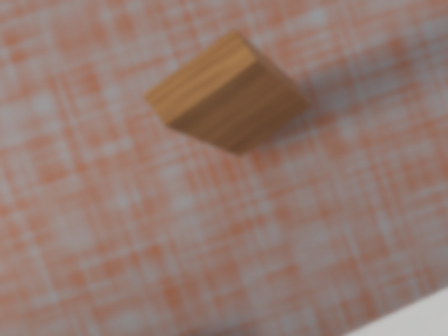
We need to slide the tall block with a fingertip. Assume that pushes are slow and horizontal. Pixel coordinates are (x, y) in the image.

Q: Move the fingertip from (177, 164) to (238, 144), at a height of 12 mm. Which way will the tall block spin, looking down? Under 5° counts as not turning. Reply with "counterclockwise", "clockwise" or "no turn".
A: counterclockwise
